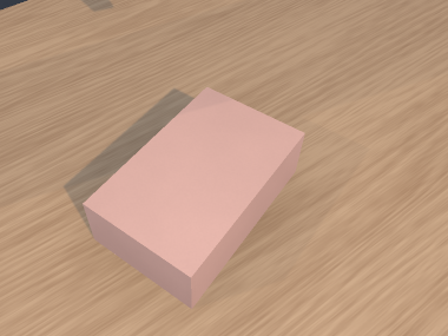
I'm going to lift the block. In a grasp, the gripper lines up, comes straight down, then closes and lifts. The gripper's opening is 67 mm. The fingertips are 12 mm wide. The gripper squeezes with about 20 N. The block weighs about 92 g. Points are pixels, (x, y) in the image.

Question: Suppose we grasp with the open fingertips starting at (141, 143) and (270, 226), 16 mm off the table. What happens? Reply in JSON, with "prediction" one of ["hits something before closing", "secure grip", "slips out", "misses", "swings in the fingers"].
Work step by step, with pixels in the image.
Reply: Way in: clear.
The fingers overlap it by 10 mm from their tips.
Width at the pads: 49 mm
Once gripped, the pads press on it head-on.
Weight: about 92 g
Center of mass: (200, 186), 0 mm horizontally from the middle of where it's gripped
The pads can hold that.
Answer: {"prediction": "secure grip"}
